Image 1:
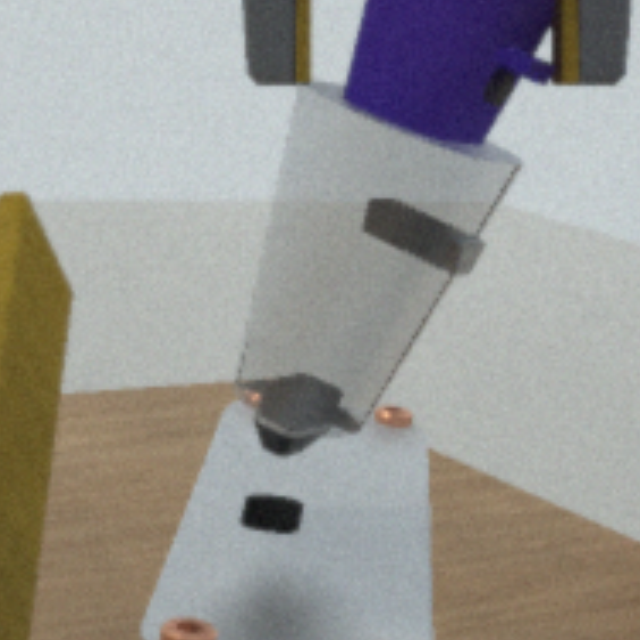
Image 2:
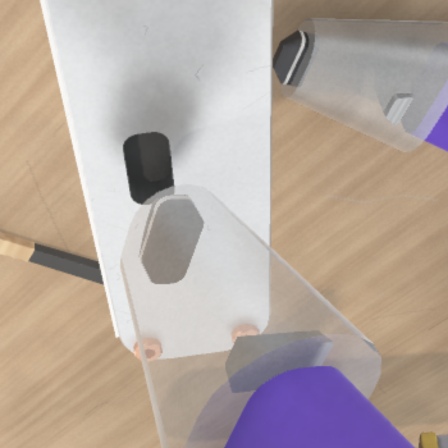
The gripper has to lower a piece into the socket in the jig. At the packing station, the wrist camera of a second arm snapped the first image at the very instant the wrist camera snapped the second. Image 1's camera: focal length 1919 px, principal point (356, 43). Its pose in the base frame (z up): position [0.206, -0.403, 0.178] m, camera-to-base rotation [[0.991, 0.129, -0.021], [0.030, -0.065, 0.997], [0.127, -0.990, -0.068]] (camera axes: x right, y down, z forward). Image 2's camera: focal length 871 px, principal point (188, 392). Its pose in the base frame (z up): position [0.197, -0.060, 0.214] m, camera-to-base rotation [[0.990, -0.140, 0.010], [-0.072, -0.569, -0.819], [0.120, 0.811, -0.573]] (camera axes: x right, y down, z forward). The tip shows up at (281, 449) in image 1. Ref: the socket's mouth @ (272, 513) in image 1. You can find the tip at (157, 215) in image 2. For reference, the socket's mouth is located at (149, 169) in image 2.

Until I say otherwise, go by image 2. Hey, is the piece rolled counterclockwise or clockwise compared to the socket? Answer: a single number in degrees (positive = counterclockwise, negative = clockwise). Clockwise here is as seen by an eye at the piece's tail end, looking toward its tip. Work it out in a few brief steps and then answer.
Across its tip, its midline runs from (148, 216) to (166, 215)
Matched to the socket, that would run from (147, 219) to (166, 212)
So it's rolled about 22° clockwise
Final answer: -22

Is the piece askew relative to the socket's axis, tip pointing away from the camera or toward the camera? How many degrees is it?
0 degrees

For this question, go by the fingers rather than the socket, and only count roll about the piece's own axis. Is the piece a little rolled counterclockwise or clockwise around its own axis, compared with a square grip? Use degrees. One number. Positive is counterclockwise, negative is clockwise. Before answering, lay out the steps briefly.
Across its tip, its midline runs from (148, 216) to (166, 215)
Square in the fingers, that would run from (148, 219) to (166, 212)
So it's rolled about 26° clockwise
Final answer: -26

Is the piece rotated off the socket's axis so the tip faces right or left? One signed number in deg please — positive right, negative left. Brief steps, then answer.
Tip at (157, 215)
30 mm back along its center line: (229, 348)
If it were straight, that would be at (178, 361)
The difference has a component of 52.7 px right
At about 6.97 px/mm, that's 52.7 / 6.97 = 7.6 mm
Its tail end leans asin(7.6 / 30) = 15° that way, so its tip points left
Final answer: -15

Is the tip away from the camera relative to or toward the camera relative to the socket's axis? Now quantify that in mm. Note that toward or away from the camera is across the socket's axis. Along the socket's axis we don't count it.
away, 1.9 mm

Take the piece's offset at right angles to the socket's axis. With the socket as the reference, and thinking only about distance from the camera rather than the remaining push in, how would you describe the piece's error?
Further from the camera than the target

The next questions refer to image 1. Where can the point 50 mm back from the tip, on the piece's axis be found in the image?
(427, 88)

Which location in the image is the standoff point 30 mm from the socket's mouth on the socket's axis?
(301, 285)

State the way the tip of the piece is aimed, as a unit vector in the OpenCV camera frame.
[-0.37, 0.93, 0.07]

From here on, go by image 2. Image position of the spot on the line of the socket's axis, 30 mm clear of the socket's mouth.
(168, 305)

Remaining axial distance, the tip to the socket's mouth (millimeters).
9.1 mm

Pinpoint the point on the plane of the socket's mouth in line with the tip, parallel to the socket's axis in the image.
(151, 178)

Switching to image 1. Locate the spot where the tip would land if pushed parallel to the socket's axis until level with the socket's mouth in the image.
(272, 518)

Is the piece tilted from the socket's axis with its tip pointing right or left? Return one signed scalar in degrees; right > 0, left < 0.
-15

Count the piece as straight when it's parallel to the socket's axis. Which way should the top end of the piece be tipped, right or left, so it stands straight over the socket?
It should be tipped left.
